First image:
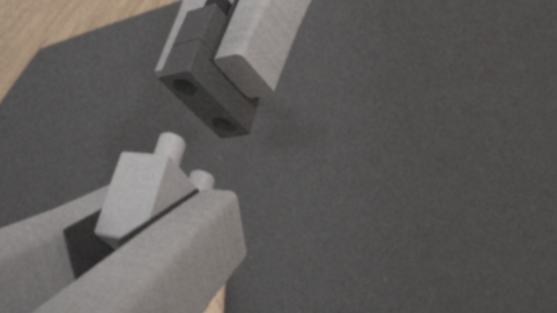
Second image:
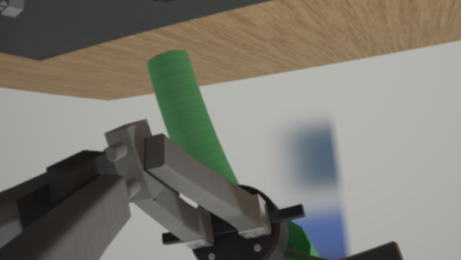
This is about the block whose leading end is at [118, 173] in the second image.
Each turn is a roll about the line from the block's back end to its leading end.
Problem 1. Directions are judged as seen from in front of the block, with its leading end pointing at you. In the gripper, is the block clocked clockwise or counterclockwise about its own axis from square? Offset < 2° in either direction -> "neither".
neither
